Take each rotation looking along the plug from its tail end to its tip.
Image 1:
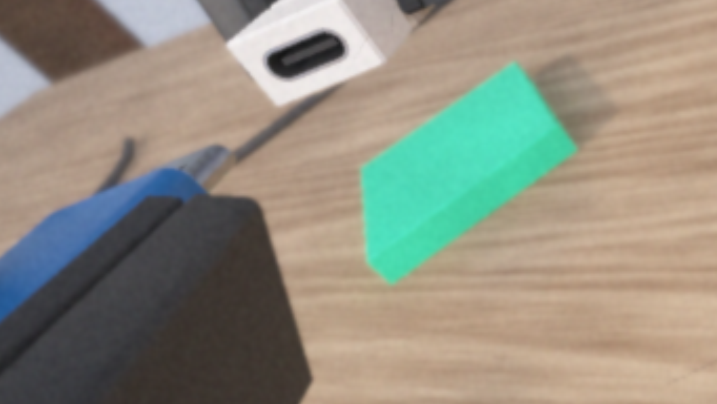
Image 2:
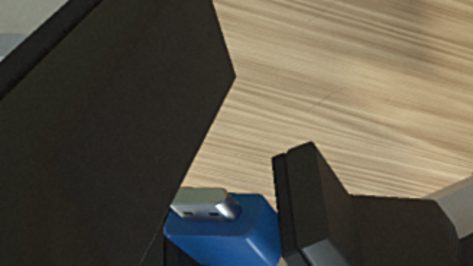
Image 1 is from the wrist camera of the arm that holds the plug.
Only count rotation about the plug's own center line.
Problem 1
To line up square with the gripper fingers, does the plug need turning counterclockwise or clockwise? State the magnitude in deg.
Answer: Clockwise, 25°
